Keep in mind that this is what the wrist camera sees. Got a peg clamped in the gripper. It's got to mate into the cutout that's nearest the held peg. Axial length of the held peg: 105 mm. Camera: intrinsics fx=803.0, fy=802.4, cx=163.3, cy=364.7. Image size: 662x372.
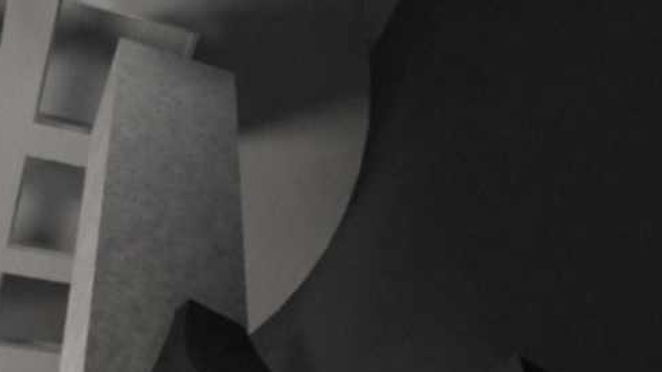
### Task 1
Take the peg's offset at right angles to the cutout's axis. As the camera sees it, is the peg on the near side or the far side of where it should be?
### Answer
the far side
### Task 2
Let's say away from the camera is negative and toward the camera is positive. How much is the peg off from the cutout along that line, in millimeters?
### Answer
-4.1 mm
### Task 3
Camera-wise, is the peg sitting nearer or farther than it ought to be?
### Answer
farther
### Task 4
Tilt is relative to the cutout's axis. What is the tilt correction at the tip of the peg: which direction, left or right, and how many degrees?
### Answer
Left, 6°
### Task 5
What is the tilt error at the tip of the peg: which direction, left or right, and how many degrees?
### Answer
Right, 6°
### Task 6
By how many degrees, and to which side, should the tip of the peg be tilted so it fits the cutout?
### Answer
6° to the left
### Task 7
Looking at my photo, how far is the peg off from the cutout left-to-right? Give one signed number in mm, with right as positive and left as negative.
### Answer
+10.0 mm
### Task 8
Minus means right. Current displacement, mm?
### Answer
-10.0 mm
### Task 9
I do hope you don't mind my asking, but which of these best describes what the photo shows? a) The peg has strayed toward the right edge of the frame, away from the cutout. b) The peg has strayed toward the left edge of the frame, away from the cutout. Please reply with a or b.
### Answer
a
